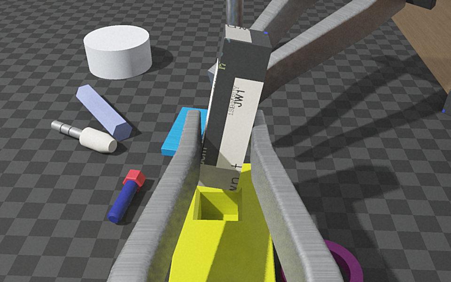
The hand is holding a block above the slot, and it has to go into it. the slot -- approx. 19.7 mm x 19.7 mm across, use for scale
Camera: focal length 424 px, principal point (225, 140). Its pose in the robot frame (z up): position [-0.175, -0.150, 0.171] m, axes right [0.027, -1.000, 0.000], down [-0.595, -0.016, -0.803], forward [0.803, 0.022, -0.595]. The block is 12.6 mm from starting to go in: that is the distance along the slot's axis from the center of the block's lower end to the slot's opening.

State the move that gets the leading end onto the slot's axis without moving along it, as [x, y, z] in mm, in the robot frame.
[-5.0, -1.1, 0.0]
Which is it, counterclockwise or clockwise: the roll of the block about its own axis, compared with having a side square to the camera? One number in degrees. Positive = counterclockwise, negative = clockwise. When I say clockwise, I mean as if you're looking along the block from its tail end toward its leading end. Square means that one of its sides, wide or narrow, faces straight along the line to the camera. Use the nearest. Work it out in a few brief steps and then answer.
Across its leading end, its midline runs from (198, 174) to (234, 179)
Square to the camera, that would run from (198, 173) to (234, 181)
So it's rolled about 7° counterclockwise
Final answer: 7
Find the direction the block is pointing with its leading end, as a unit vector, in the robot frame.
[-0.09, 0.18, -0.98]
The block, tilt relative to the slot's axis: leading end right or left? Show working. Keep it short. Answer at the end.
Leading end at (216, 177)
50 mm back along its center line: (236, 84)
If it were straight, that would be at (214, 87)
The difference has a component of 22.1 px right
At about 2.35 px/mm, that's 22.1 / 2.35 = 9.4 mm
Its tail end leans asin(9.4 / 50) = 11° that way, so its leading end points left
Final answer: Left
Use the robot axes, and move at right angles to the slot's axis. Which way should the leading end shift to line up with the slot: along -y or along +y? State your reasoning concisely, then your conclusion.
Move right ≈ 0.8 mm, along [0.05, -1.00, 0.00]
Move to the far side ≈ -5.1 mm, along [1.00, 0.05, 0.00]
y: 0.8 × -1.0 + -5.1 × 0.05 = -1.1 mm
Final answer: -y
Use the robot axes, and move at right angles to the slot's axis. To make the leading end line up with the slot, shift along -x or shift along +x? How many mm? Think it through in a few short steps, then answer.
Move right ≈ 0.8 mm, along [0.05, -1.00, 0.00]
Move to the far side ≈ -5.1 mm, along [1.00, 0.05, 0.00]
x: 0.8 × 0.05 + -5.1 × 1.0 = -5.1 mm
Final answer: 5.1 mm -x
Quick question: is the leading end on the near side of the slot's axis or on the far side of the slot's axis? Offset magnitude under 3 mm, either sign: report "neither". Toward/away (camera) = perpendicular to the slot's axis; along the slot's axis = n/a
Far side
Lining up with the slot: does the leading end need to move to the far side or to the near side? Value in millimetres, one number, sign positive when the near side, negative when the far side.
5.1
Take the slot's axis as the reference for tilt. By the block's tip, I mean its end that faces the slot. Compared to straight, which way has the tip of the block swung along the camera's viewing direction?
Toward the camera
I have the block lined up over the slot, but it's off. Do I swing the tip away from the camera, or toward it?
Away from the camera.
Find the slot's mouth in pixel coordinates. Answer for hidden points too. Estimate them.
(218, 202)
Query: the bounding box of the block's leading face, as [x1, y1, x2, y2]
[197, 163, 234, 191]
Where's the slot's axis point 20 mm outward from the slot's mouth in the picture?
(217, 172)
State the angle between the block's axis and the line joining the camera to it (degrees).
54
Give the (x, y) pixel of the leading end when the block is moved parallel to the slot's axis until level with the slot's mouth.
(216, 195)
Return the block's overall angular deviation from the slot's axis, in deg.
12
